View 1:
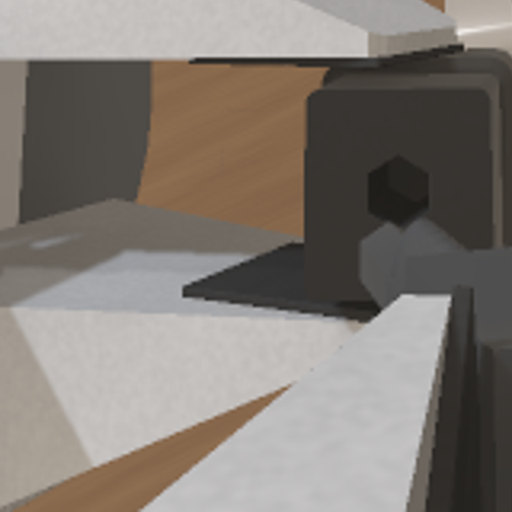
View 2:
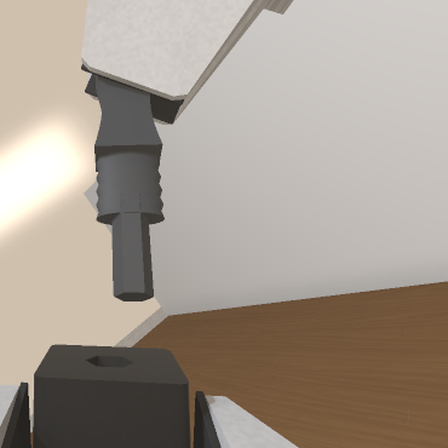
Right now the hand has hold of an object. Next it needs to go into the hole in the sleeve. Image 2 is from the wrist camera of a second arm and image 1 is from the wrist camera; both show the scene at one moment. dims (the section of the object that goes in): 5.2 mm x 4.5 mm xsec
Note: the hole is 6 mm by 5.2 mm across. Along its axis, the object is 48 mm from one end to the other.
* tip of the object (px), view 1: (388, 256)
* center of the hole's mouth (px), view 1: (398, 193)
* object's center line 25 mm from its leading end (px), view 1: (483, 363)
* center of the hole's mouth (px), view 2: (109, 361)
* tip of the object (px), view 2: (133, 297)
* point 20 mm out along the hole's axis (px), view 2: (108, 202)
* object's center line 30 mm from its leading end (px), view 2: (125, 114)
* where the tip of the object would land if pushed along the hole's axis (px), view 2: (134, 361)
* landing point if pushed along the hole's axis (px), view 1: (402, 232)
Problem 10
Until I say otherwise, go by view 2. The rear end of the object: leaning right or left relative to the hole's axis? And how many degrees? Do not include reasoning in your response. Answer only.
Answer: left, 1°
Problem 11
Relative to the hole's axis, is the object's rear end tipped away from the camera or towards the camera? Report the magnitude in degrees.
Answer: away, 21°
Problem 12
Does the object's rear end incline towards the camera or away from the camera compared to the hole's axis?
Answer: away
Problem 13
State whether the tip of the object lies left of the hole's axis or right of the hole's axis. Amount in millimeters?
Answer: right, 3 mm
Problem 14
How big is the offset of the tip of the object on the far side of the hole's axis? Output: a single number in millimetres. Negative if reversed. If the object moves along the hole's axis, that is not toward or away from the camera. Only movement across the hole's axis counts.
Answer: 0
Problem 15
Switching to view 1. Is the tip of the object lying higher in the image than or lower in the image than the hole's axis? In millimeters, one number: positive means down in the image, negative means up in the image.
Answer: 3
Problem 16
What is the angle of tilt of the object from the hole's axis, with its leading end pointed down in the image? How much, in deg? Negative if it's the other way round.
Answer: 1
